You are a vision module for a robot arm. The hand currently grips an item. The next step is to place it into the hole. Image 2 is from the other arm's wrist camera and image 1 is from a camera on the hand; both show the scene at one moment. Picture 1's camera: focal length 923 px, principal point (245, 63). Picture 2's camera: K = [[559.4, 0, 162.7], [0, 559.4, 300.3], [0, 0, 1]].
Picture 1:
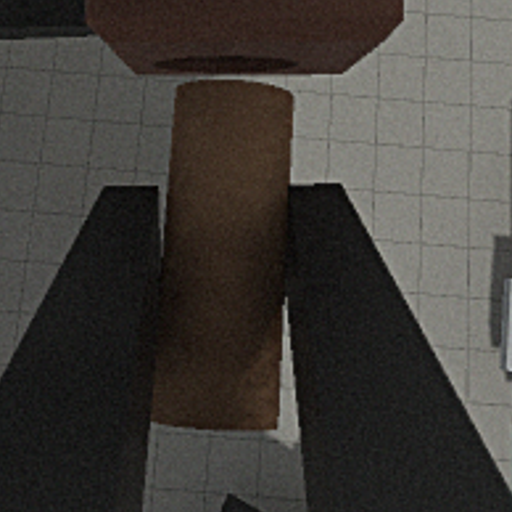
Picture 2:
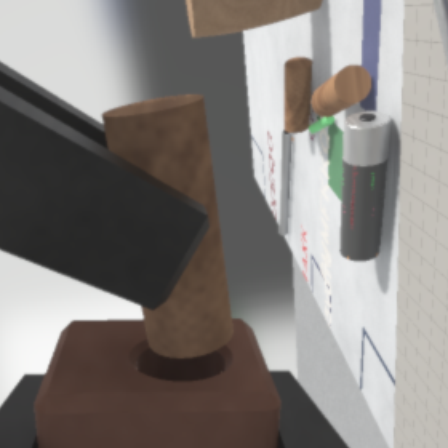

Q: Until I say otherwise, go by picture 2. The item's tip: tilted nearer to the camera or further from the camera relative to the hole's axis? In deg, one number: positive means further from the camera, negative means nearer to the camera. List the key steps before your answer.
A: If it were straight, the item would be seen about 65° from end-on
It's seen about 60° from end-on
Its back end leans 65 - 60 = 5° nearer to the camera, so its tip points further from the camera
Final answer: 5
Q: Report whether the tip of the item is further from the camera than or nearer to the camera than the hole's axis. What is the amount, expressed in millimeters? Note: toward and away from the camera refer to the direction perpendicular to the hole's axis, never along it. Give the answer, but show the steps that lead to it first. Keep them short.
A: Picture 2: tip at (190, 334), hole at (180, 355)
Picture 1: tip at (234, 94), hole at (226, 65)
Let g be the gap along the axis, d the offset away from picture 2's camera, and s the offset to the right in picture 2
s ≈ 1.7 mm
In picture 2 it looks 3.9 mm out along the axis: 0.89 g + 0.46 d = 3.9
In picture 1 it looks 1.1 mm across the axis (right is positive): 1.0 d - 0.06 s = 1.1
Solving: g = 3.8 mm, d = 1.2 mm
Final answer: 1.2 mm further
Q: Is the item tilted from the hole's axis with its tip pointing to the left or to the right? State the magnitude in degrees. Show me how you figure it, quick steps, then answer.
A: Tip at (190, 334)
30 mm back along its center line: (164, 177)
If it were straight, that would be at (192, 172)
The difference has a component of 28.2 px to the left
At about 6.02 px/mm, that's 28.2 / 6.02 = 4.7 mm
Its back end leans asin(4.7 / 30) = 9° that way, so its tip points to the right
Final answer: 9° right
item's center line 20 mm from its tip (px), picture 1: (224, 245)
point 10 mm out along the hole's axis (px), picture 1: (227, 140)
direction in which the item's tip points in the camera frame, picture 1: [0.06, -0.96, 0.27]
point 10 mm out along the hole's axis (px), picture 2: (181, 306)
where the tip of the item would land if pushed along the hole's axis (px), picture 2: (190, 352)
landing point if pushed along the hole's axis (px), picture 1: (234, 66)
